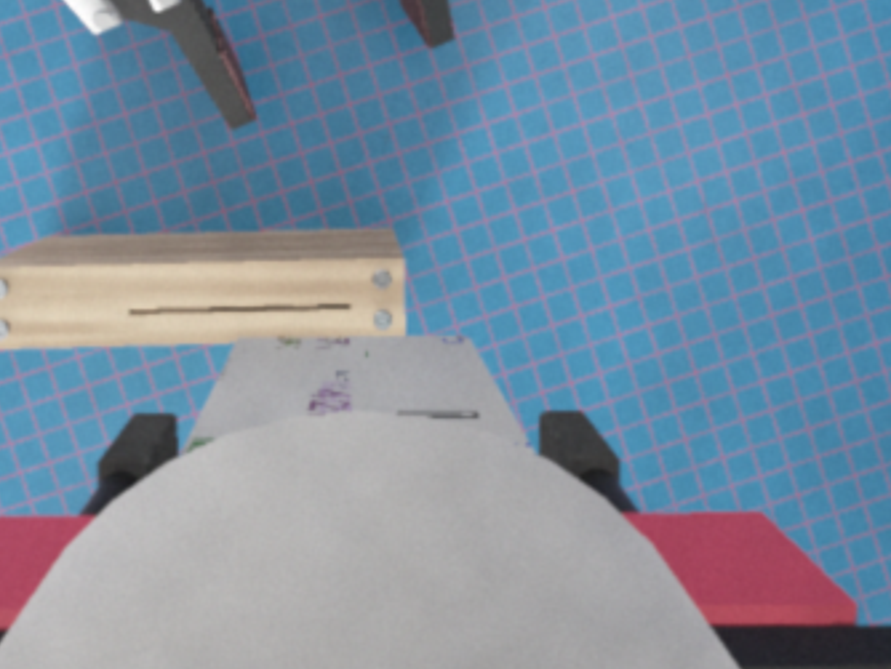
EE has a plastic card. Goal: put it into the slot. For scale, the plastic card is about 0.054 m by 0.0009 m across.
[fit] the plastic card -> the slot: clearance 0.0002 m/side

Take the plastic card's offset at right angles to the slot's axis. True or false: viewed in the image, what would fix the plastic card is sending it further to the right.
False
